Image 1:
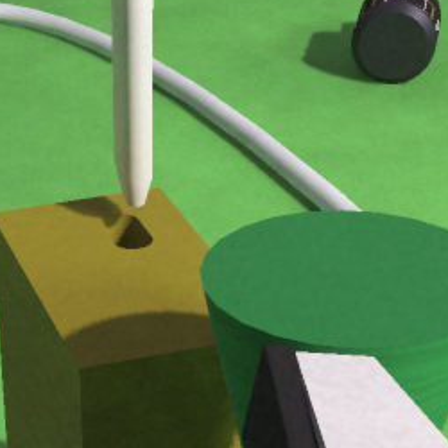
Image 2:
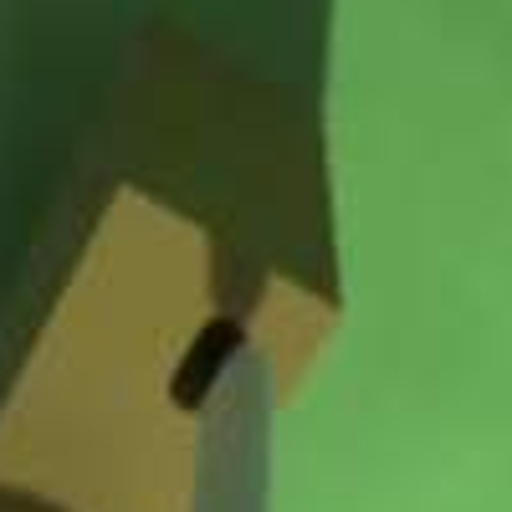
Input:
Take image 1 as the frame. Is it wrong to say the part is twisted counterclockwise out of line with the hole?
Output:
Yes

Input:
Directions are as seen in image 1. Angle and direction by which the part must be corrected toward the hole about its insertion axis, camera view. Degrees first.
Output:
5° counterclockwise

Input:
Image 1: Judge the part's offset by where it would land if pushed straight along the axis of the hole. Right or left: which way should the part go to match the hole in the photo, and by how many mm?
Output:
Left, 0.9 mm

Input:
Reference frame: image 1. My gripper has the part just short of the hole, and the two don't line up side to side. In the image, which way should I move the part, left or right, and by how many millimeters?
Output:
Left, 0.9 mm

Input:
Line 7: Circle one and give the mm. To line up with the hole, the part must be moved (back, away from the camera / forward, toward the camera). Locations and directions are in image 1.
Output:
Forward, toward the camera, 3.1 mm

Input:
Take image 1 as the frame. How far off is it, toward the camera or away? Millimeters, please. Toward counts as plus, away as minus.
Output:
-3.1 mm
